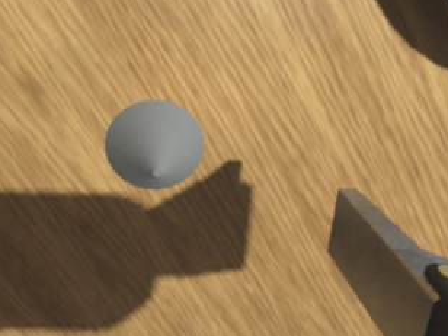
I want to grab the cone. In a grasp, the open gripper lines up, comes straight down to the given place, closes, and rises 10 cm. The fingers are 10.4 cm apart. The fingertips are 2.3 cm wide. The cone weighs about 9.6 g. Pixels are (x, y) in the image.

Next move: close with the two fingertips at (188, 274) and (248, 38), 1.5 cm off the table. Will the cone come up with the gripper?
No
